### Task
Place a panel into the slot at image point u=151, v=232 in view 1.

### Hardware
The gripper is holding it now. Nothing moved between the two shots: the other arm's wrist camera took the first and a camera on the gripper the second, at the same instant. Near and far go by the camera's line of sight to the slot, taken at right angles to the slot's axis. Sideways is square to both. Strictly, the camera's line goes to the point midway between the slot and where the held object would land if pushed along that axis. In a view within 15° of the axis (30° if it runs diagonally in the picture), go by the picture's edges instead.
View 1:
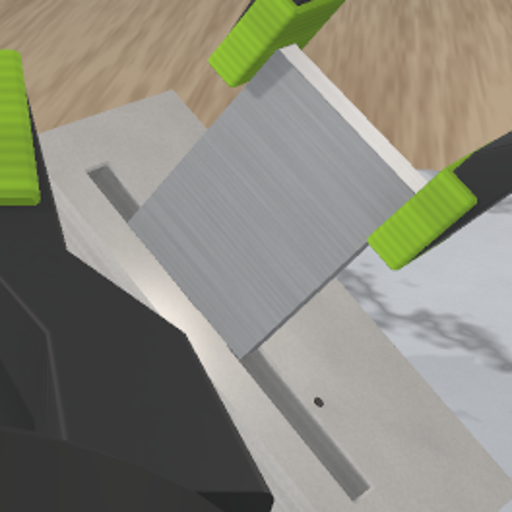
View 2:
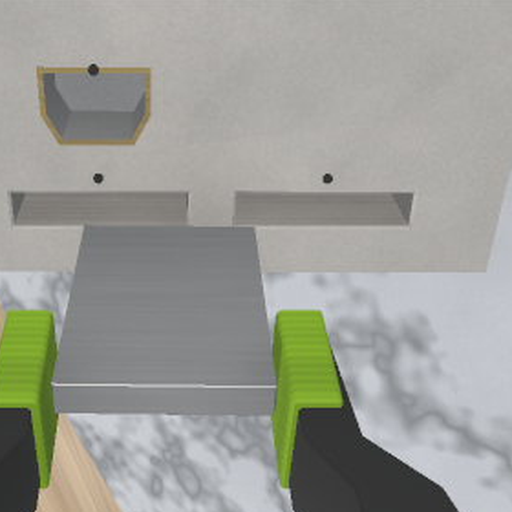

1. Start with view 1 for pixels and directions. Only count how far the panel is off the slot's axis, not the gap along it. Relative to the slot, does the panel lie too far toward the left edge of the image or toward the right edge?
It lies too far toward the right edge.

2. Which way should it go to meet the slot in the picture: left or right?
Left

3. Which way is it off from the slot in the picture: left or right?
Right

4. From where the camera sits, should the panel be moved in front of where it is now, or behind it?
behind

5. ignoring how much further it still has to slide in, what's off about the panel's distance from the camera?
it's too close

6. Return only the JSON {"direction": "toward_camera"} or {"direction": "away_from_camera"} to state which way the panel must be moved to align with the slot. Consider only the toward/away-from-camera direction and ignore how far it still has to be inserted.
{"direction": "away_from_camera"}
